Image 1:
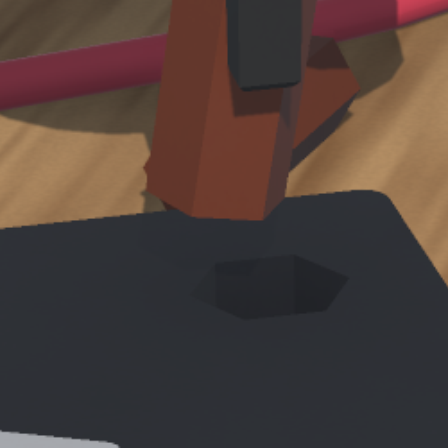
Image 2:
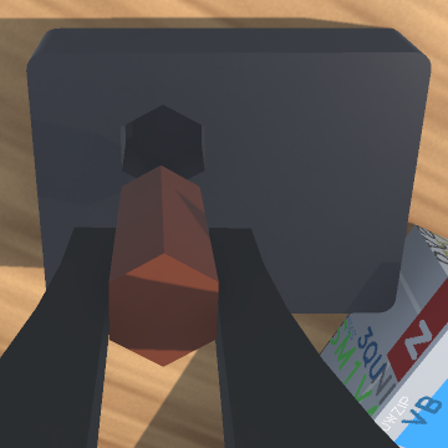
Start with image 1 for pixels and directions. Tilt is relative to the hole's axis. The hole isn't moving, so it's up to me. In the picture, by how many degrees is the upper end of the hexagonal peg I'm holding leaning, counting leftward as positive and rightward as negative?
-10°

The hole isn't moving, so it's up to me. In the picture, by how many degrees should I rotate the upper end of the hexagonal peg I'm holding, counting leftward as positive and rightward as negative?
10°

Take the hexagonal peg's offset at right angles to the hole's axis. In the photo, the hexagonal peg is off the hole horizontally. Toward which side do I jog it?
The right side

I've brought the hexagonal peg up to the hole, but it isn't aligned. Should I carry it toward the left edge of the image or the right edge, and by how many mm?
The right edge, 5.7 mm

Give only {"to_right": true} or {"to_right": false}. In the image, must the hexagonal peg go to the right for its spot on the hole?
{"to_right": true}

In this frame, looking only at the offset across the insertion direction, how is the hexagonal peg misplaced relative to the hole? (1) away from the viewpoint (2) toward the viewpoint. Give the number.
2
